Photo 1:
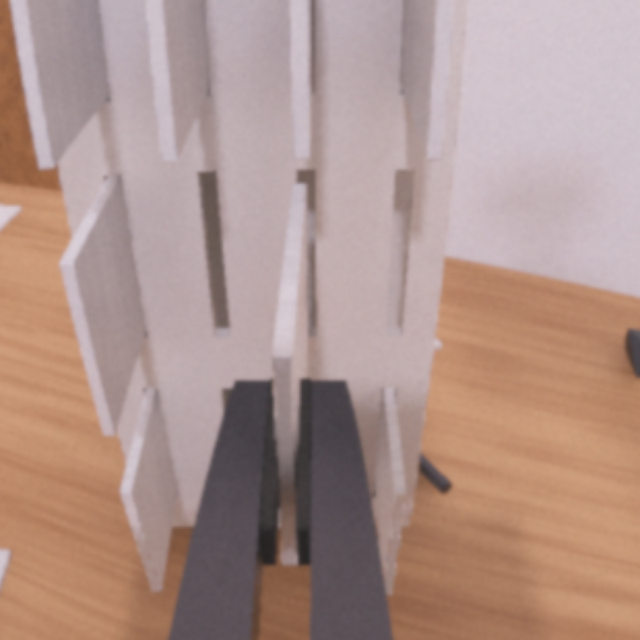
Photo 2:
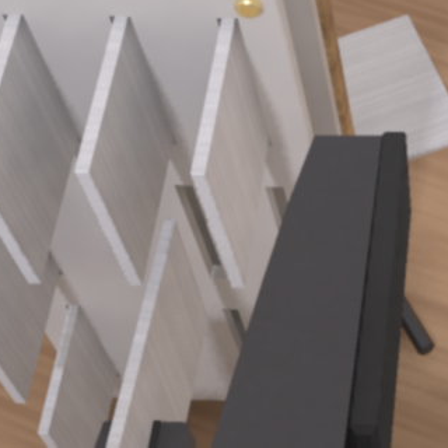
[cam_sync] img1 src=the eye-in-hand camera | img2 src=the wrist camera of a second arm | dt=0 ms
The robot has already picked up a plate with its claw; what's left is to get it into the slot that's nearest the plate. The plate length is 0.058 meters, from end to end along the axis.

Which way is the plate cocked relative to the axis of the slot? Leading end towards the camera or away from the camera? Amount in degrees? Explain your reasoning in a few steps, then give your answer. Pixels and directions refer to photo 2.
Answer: If it were straight, the plate would be seen about 63° from end-on
It's seen about 59° from end-on
Its back end leans 63 - 59 = 4° towards the camera, so its leading end points away from the camera
So: 4° away

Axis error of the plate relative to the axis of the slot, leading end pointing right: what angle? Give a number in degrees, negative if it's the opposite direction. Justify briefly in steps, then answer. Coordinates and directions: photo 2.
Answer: Leading end at (187, 270)
30 mm back along its center line: (160, 387)
If it were straight, that would be at (164, 391)
The difference has a component of 4.9 px left
At about 4.67 px/mm, that's 4.9 / 4.67 = 1.0 mm
Its back end leans asin(1.0 / 30) = 2° that way, so its leading end points right
So: 2

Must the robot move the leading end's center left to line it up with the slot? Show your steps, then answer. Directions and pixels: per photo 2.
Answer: Leading end at (187, 270), slot at (201, 234)
Gap along the axis ≈ 10.9 mm
Pushed straight in, it lands at (195, 229)
Its miss has a component of 7.1 px left
Scale that way ≈ 4.3 px/mm
Offset = 7.1 / 4.3 = 1.7 mm
So: No

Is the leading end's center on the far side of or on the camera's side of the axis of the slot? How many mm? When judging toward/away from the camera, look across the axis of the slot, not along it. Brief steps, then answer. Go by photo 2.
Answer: Photo 2: leading end at (187, 270), slot at (201, 234)
Photo 1: leading end at (300, 277), slot at (306, 259)
Let g be the gap along the axis, d the offset away from photo 2's camera, and s the offset to the right in photo 2
s ≈ -1.6 mm
In photo 2 it looks 8.7 mm out along the axis: 0.88 g + 0.48 d = 8.7
In photo 1 it looks 3.9 mm out along the axis: 0.52 g + 0.83 d + 0.21 s = 3.9
Solving: g = 10.8 mm, d = -1.7 mm
So: 1.7 mm to the camera's side
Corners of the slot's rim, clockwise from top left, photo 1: (295, 169), (315, 169), (316, 337), (299, 337)
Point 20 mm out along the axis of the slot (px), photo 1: (305, 311)
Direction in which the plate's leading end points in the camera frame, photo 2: [0.05, -0.76, 0.65]
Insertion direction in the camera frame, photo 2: [0.03, -0.80, 0.60]
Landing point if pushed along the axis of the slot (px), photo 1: (301, 251)
